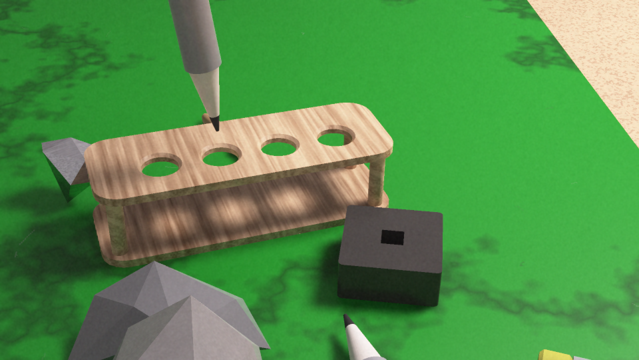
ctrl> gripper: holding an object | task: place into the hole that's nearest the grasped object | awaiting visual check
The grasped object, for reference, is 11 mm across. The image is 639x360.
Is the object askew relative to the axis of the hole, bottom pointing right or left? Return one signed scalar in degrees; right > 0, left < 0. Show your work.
Bottom at (217, 130)
30 mm back along its center line: (197, 41)
If it were straight, that would be at (212, 40)
The difference has a component of 15.3 px left
At about 3.53 px/mm, that's 15.3 / 3.53 = 4.3 mm
Its rear end leans asin(4.3 / 30) = 8° that way, so its bottom points right
=> 8
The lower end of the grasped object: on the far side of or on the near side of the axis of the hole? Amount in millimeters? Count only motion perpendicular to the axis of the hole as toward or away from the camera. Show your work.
Bottom at (217, 130), hole at (220, 154)
Gap along the axis ≈ 10.5 mm
Pushed straight in, it lands at (219, 159)
Its miss has a component of 5.4 px to the near side
Scale that way ≈ 1.72 px/mm
Offset = 5.4 / 1.72 = 3.1 mm
=> 3.1 mm to the near side
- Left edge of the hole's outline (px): (201, 155)
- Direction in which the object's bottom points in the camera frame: [0.13, 0.82, 0.56]
